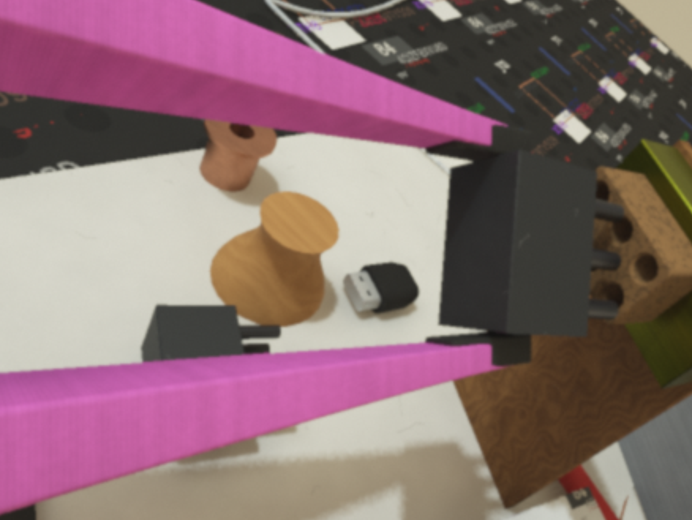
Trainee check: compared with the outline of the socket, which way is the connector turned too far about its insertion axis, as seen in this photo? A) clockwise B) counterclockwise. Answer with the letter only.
A

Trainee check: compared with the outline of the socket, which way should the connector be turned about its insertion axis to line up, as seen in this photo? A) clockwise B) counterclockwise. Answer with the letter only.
B

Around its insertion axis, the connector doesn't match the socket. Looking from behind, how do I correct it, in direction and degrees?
Counter-clockwise by 36°

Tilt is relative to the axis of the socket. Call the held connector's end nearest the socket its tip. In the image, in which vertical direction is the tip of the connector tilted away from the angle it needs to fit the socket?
Down

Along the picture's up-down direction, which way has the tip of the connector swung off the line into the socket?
Downward

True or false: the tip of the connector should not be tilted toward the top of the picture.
False

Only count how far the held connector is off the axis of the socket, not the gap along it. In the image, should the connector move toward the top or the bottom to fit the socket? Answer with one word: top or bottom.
top

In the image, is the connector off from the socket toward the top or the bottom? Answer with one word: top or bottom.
bottom

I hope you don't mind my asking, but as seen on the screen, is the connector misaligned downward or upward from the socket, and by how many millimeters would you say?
Downward, 4 mm

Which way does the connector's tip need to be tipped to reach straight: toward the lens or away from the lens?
Away from the lens, by 4°.

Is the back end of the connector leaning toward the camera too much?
No

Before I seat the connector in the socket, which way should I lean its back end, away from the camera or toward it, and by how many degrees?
Toward the camera, by 4 degrees.
